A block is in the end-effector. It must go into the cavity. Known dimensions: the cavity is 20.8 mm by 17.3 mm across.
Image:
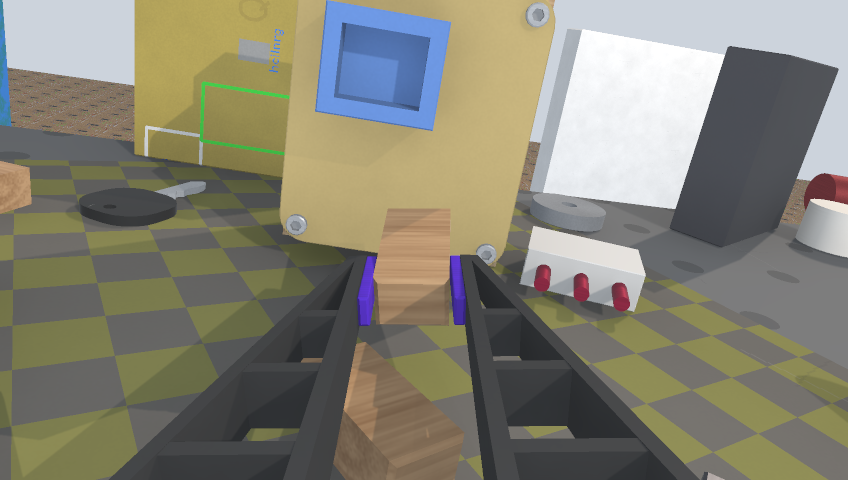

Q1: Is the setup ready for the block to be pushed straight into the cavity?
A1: Not yet. Swing the block's rear end 2 deg right and 9 deg toward the top of the picture, pivoting on its tip. Turn it 10 deg clockwise, as seen from its rear end. Move the block 9 mm left and 39 mm toward the top of the picture. Then push it straight in.

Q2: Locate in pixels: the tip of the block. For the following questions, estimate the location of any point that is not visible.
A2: (419, 228)

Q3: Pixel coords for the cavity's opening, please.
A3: (381, 67)

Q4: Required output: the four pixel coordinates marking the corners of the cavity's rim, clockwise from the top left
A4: (342, 22), (430, 37), (418, 111), (333, 97)

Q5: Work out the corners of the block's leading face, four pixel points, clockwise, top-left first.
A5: (392, 210), (446, 210), (446, 245), (393, 245)

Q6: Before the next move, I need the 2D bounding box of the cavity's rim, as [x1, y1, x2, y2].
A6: [333, 22, 430, 111]

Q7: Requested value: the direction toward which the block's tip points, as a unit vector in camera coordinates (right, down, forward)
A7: [0.04, -0.49, 0.87]

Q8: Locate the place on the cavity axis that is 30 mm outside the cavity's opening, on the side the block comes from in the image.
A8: (370, 80)

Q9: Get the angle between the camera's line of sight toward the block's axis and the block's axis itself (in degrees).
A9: 28 deg

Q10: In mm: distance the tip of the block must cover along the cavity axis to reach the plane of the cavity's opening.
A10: Can't tell exactly from nearly end-on: roughly 0 to 15 mm. A side view would settle it.

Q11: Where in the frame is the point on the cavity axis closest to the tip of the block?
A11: (380, 69)
